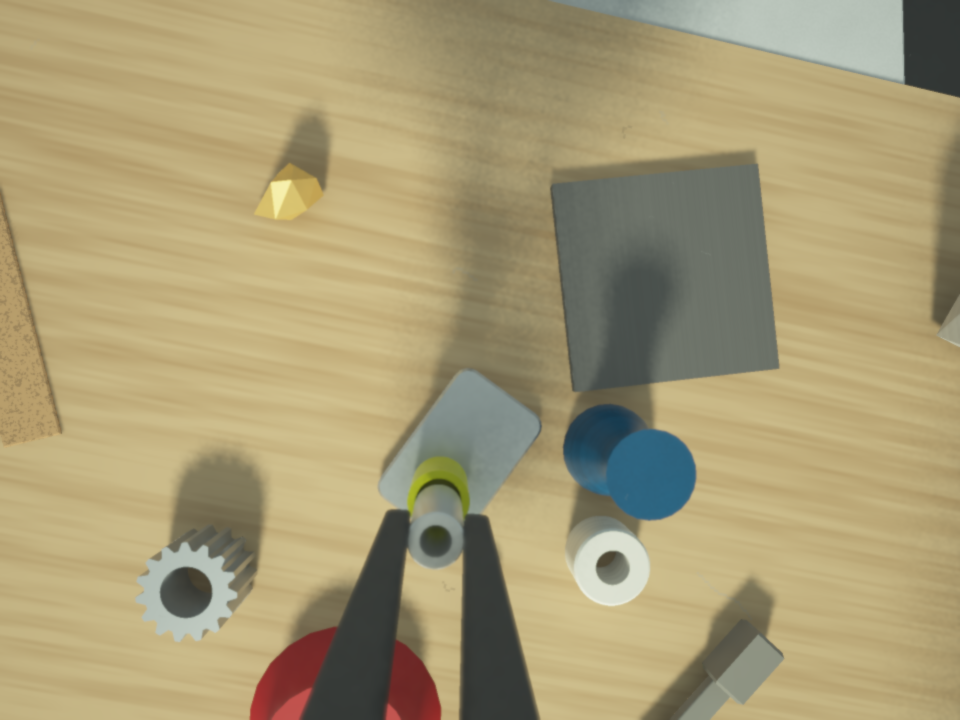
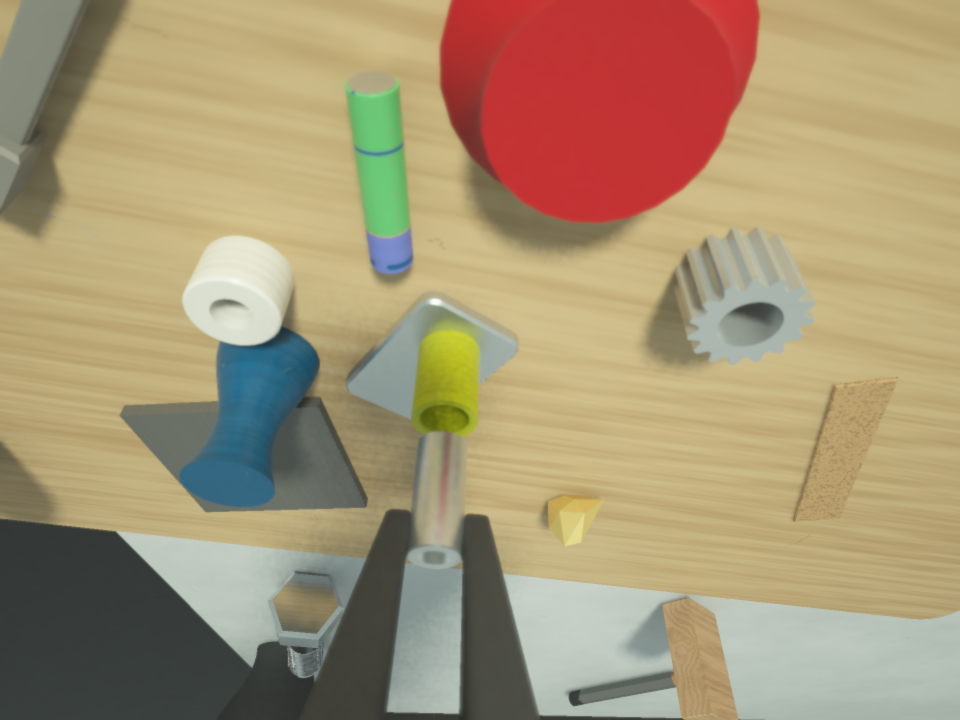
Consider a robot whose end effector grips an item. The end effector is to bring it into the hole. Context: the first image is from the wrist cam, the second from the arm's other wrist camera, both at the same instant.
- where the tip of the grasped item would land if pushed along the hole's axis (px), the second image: [444, 420]
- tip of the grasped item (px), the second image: [442, 445]
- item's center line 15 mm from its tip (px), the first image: [437, 523]
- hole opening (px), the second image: [444, 420]
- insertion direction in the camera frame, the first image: [-0.05, -0.01, 1.00]
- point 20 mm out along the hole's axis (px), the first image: [437, 520]
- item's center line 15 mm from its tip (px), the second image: [438, 499]
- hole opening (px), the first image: [438, 501]
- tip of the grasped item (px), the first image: [438, 508]
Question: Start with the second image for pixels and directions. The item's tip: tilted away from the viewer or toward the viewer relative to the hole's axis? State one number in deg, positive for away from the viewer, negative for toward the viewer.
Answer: 0
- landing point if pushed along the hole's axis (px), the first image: [438, 501]
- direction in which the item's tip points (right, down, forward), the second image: [0.02, -0.75, 0.66]
